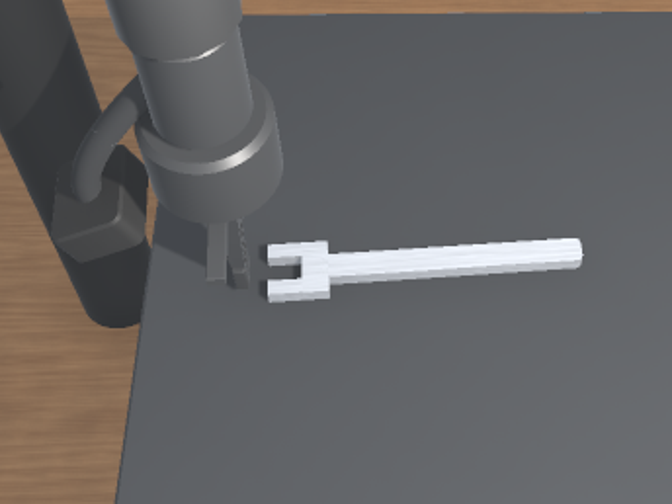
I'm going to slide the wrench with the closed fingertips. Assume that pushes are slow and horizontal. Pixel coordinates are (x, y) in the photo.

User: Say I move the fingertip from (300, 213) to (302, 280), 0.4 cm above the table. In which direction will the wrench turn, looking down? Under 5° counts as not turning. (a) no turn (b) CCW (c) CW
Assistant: b
